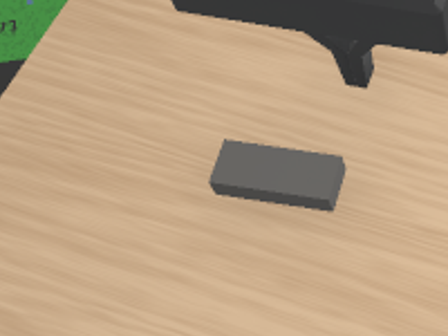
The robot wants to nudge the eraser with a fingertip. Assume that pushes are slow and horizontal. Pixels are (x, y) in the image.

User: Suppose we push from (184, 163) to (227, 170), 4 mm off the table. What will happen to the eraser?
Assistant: It slides along with almost no turn.
